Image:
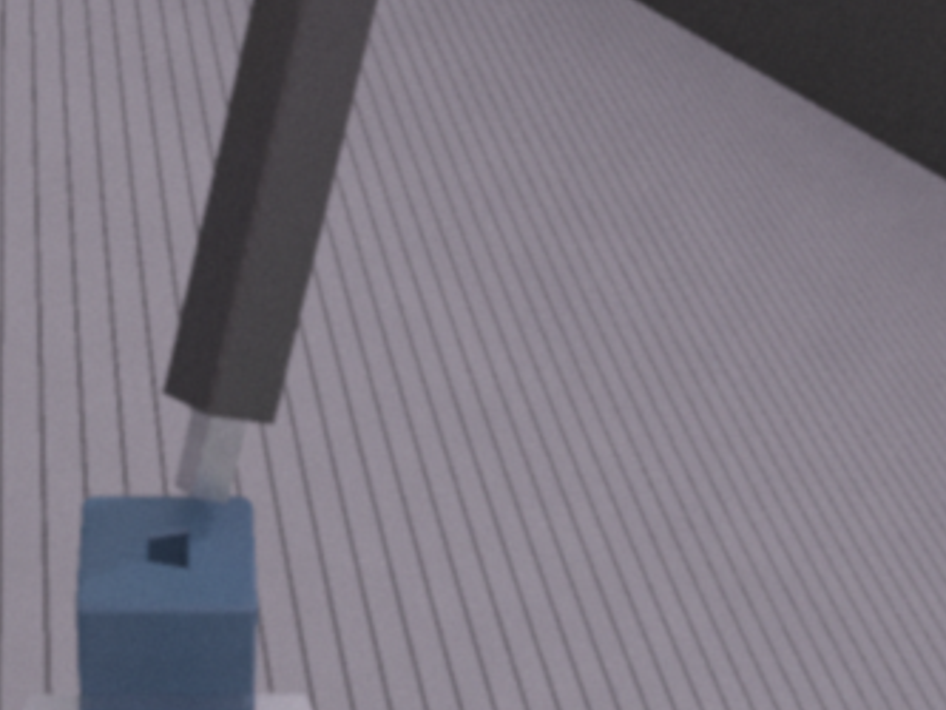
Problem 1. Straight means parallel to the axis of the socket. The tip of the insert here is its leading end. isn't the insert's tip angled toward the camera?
yes
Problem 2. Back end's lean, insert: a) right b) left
a
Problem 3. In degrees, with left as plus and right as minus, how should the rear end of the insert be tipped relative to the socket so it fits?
+13°
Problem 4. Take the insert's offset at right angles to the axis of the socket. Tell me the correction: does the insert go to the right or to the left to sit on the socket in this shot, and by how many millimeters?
To the left, 2.1 millimeters
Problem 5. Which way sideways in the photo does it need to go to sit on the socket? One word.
left
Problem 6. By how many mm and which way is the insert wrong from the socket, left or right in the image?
2.1 mm right
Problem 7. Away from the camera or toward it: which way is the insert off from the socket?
away
